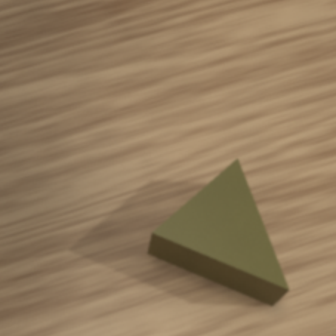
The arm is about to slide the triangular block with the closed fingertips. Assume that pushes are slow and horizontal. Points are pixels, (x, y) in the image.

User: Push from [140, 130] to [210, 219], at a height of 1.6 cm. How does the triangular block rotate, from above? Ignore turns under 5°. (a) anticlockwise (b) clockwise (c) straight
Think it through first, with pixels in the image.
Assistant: In the image, it goes mostly down.
The center of mass is at [220, 236]. Projected to the push's height, it's at [222, 232].
The push's line passes through the center of mass.
Pushing down, through the center of mass, slides it with almost no turn.
Answer: c
